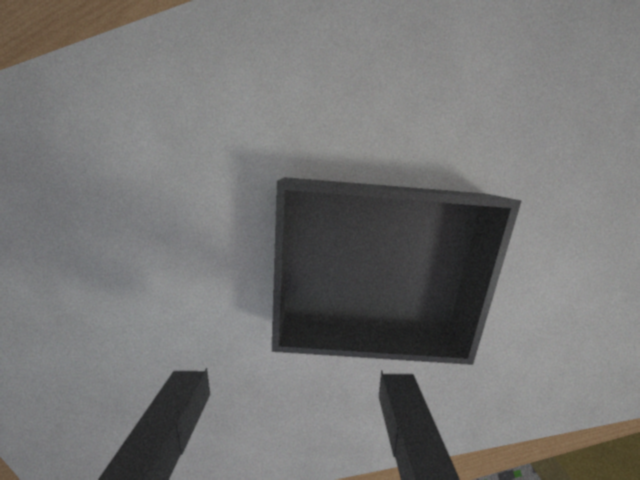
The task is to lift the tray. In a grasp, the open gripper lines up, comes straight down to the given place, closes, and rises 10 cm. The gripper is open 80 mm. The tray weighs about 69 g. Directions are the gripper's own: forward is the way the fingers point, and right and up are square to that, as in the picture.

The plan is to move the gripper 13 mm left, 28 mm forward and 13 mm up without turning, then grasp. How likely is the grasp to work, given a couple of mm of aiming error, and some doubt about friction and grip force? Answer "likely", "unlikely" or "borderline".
borderline
